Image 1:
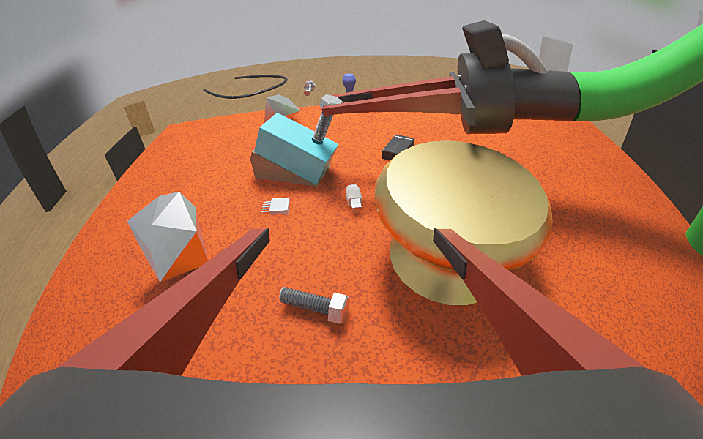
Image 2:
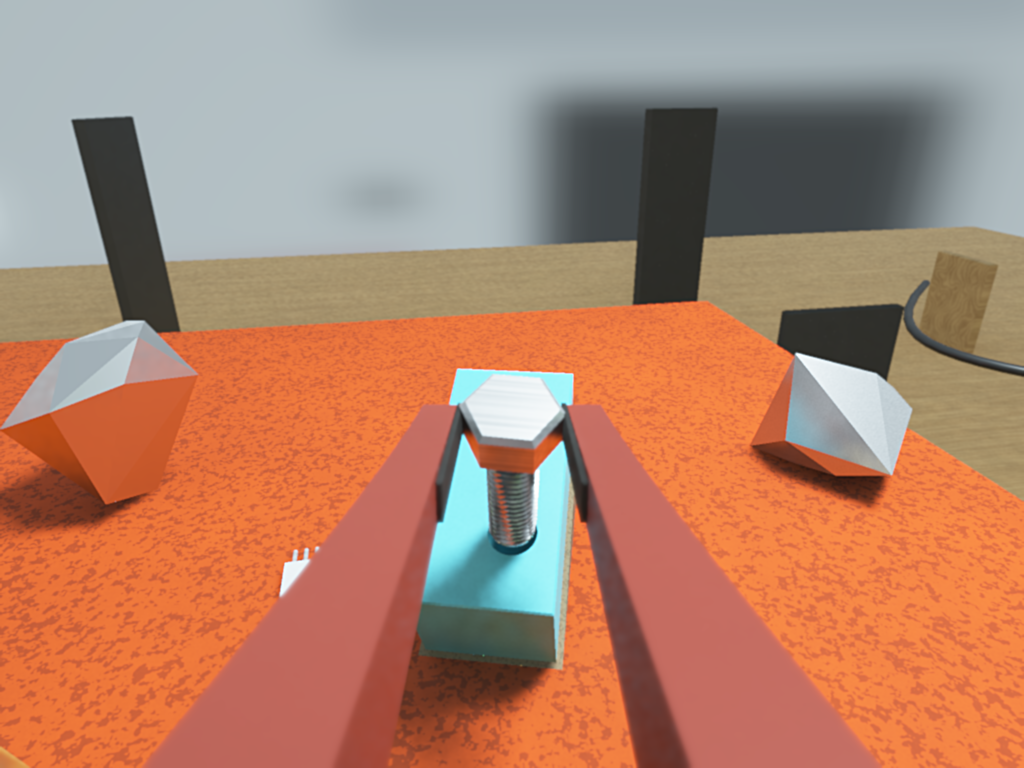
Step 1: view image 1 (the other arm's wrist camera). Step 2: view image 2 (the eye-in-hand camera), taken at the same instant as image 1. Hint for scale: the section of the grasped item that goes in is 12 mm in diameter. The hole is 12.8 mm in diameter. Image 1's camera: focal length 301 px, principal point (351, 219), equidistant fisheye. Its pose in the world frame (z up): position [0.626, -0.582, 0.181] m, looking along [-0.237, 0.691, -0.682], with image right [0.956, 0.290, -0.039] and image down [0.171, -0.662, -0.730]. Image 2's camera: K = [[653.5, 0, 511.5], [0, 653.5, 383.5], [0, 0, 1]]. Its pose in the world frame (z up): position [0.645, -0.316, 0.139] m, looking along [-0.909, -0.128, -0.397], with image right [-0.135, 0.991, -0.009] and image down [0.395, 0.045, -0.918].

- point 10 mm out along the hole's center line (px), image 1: (320, 132)

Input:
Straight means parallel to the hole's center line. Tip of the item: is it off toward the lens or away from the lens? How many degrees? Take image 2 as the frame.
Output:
Toward the lens, 2°

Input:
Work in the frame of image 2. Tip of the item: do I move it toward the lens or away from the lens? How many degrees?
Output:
Away from the lens, 2°
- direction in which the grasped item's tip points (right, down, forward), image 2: [0.00, 0.69, 0.73]

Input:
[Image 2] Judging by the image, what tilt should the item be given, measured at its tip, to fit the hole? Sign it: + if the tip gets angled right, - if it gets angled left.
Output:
4°

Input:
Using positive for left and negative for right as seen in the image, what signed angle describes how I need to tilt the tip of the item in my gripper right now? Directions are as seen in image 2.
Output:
-4°
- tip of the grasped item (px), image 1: (318, 138)

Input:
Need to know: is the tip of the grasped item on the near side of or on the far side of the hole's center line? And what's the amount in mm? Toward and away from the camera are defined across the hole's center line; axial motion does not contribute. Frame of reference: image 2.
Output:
0.0 mm
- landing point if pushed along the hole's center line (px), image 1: (317, 140)
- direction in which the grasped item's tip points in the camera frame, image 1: [-0.36, 0.64, 0.68]
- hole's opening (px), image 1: (317, 140)
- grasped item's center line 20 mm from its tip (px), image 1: (324, 121)
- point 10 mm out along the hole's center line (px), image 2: (509, 512)
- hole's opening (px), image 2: (512, 532)
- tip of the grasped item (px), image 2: (512, 526)
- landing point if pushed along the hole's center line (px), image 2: (512, 532)
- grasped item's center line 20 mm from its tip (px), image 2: (512, 480)
